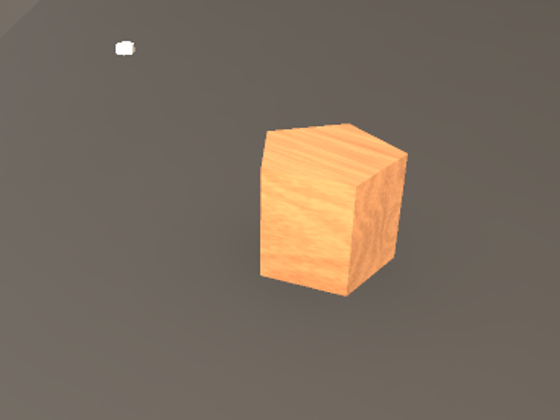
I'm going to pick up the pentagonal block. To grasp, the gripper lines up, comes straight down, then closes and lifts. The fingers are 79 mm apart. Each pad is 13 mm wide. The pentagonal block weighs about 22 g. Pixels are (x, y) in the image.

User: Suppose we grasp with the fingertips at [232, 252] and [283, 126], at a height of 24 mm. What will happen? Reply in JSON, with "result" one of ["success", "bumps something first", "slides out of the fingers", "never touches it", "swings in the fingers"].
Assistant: {"result": "success"}
